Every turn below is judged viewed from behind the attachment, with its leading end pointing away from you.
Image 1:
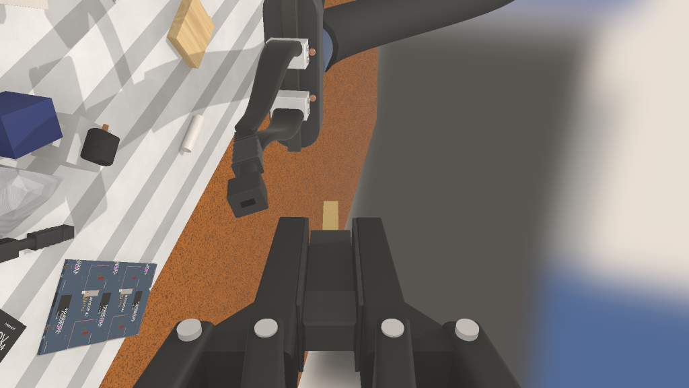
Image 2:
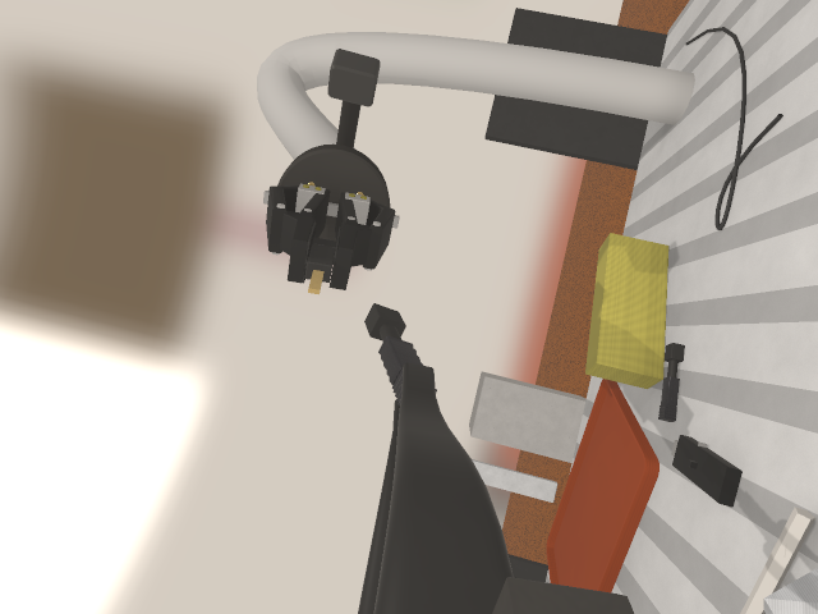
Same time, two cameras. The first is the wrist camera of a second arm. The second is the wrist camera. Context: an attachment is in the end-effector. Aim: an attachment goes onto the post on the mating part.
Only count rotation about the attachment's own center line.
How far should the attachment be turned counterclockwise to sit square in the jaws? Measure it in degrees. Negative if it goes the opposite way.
15

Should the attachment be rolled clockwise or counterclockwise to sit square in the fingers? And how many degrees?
15 degrees counterclockwise
